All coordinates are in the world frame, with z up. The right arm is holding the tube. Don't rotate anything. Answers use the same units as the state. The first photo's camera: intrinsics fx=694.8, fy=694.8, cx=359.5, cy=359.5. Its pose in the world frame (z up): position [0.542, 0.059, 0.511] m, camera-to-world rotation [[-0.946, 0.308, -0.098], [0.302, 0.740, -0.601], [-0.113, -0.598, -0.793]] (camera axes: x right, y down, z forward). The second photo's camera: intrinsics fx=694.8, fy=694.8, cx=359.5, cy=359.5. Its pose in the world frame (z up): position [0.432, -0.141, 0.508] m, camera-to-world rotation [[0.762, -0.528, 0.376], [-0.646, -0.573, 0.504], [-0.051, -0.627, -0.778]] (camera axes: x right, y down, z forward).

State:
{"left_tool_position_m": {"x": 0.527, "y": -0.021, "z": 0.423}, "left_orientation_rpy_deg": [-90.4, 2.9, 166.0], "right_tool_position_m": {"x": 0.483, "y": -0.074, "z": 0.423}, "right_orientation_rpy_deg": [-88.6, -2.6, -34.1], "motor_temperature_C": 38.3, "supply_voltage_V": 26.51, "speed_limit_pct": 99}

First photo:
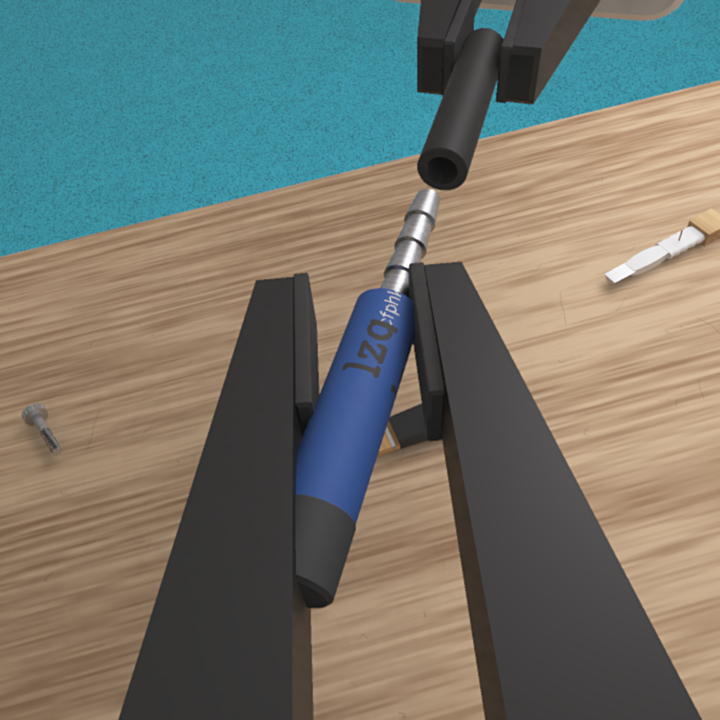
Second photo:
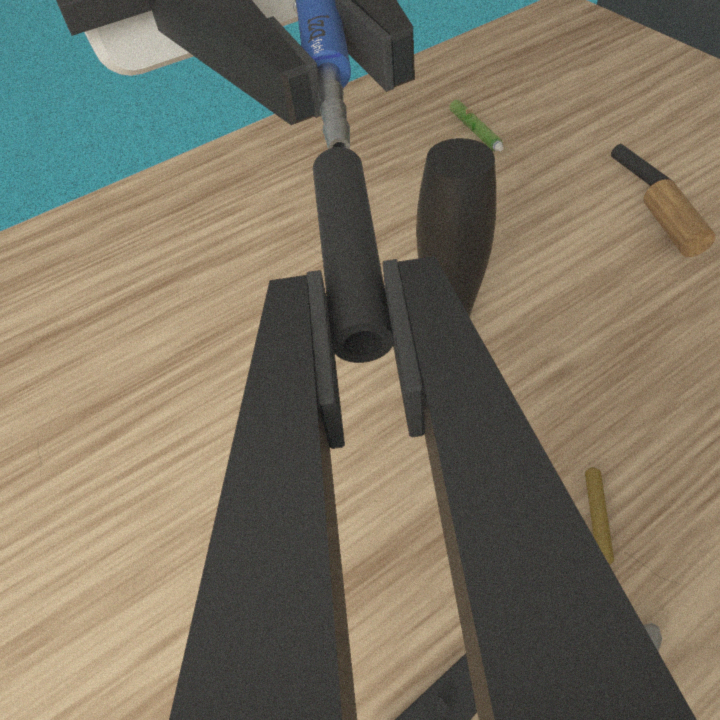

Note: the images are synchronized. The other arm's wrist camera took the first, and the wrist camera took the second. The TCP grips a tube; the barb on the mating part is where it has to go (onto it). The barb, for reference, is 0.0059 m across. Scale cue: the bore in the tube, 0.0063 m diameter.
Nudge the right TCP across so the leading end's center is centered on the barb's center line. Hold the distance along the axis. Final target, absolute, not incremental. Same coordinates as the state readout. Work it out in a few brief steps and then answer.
Now at {"x": 0.483, "y": -0.074, "z": 0.423}
Move by {"x": 0.001, "y": -0.001, "z": -0.001}
x: 0.483 + 0.001 = 0.484
y: -0.074 - 0.001 = -0.075
z: 0.423 - 0.001 = 0.422
=> {"x": 0.484, "y": -0.075, "z": 0.422}
